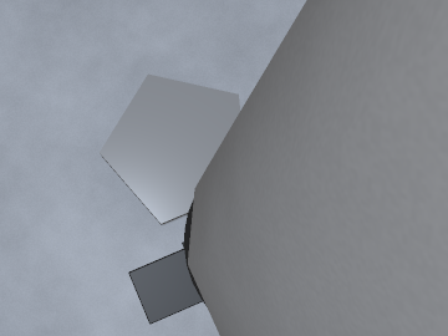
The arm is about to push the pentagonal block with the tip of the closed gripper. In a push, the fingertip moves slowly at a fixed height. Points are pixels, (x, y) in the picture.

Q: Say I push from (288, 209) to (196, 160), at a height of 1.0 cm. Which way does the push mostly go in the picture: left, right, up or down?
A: left

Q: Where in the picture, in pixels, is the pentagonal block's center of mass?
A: (178, 148)

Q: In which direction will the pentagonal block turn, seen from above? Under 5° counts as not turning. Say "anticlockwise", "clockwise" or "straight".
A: straight
